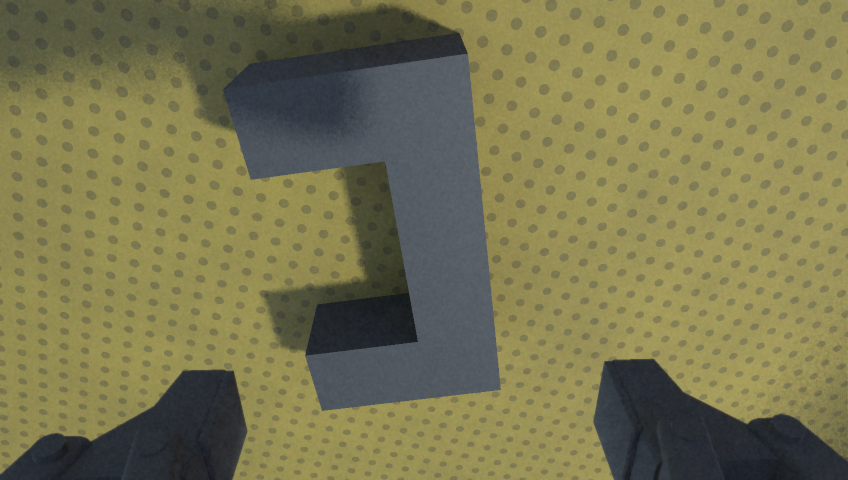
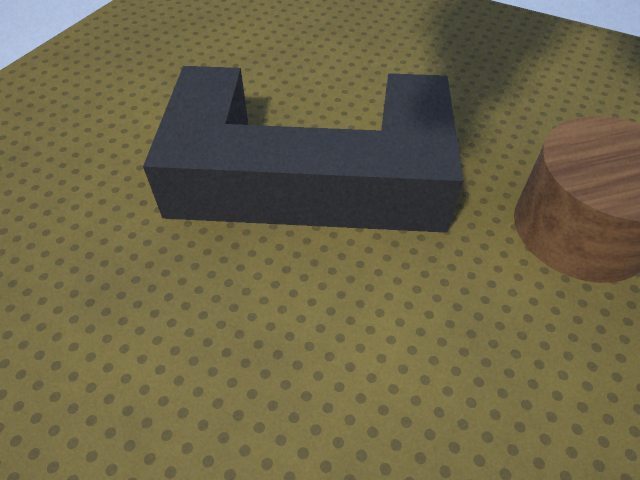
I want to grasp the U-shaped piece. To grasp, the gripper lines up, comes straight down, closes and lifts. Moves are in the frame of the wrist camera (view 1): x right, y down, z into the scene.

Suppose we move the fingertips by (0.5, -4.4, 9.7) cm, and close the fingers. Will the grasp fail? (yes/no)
no

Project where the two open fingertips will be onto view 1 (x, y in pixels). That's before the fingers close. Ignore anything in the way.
(341, 198) and (529, 194)

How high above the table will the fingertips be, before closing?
2.2 cm
